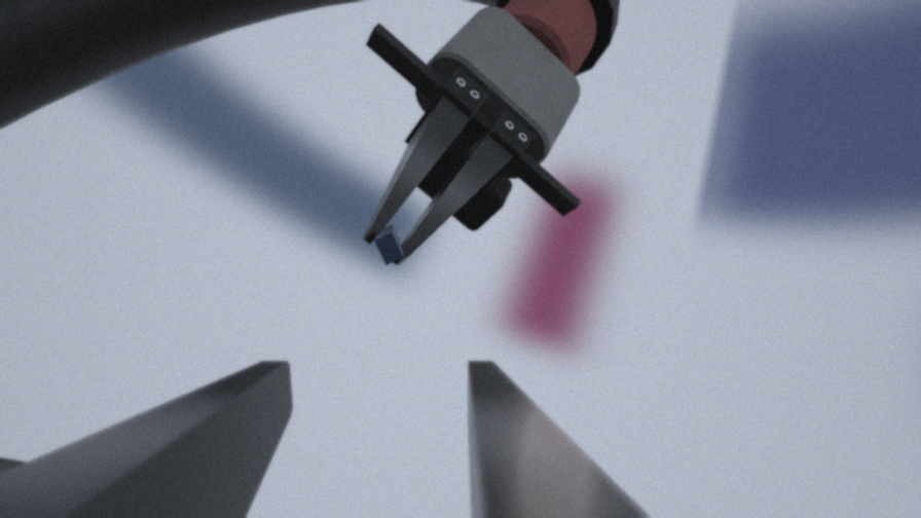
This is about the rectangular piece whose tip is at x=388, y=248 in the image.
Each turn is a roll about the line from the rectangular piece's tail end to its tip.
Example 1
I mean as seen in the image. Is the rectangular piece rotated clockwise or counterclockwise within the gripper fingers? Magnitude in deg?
26° clockwise

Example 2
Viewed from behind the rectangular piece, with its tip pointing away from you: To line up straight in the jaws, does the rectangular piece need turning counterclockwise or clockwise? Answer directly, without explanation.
Clockwise

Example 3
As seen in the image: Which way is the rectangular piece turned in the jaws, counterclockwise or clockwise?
Clockwise

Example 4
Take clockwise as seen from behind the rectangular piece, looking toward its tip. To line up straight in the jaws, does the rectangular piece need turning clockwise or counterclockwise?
Clockwise
